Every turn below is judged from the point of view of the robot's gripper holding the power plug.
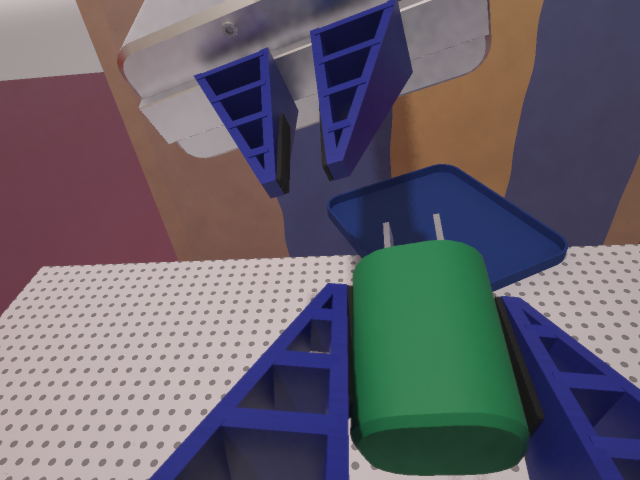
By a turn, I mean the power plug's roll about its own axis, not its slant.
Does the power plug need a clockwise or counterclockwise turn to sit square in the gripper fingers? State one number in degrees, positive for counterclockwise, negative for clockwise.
-19
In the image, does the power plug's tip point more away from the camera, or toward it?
away
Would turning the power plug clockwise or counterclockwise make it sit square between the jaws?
clockwise
